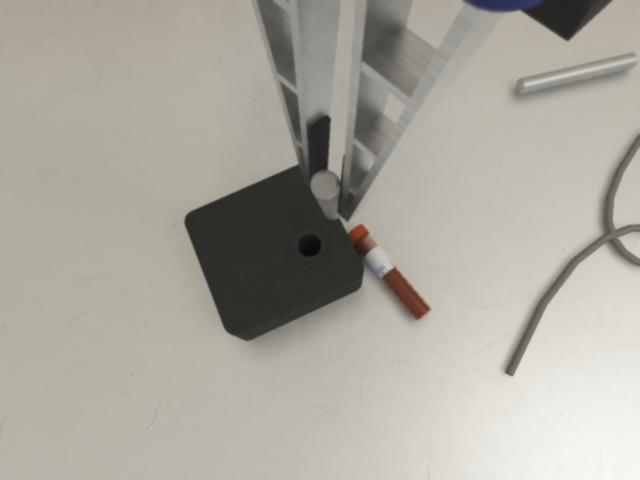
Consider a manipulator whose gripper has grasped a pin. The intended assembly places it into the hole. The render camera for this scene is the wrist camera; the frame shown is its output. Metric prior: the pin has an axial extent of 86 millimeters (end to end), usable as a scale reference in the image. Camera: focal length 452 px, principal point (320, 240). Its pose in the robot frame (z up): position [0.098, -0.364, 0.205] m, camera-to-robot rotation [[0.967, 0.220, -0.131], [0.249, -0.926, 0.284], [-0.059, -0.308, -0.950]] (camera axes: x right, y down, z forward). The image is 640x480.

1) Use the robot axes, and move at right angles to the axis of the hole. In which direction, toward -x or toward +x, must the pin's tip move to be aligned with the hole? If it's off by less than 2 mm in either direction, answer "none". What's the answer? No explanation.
-x
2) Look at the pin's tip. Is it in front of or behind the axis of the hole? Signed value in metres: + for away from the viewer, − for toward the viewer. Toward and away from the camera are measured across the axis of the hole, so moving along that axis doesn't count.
0.0110
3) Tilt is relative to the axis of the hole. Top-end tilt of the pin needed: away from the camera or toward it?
The top end needs tilting 15.2° away from the camera.
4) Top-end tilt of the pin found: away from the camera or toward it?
The top end is tilted 15.2° toward the camera.
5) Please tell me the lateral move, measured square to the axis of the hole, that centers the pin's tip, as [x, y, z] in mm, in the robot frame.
[-11.3, -16.9, 0.0]
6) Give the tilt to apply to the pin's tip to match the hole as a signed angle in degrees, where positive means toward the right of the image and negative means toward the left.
-2.9°
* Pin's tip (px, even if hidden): (333, 209)
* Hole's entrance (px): (309, 245)
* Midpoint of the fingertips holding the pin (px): (332, 196)
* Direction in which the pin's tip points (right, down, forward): [0.07, 0.04, 1.00]
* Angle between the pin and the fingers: 20.1°
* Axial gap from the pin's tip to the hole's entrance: 0.0213 m
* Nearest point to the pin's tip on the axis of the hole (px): (306, 233)
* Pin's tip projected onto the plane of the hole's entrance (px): (334, 223)
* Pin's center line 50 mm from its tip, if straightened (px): (330, 168)
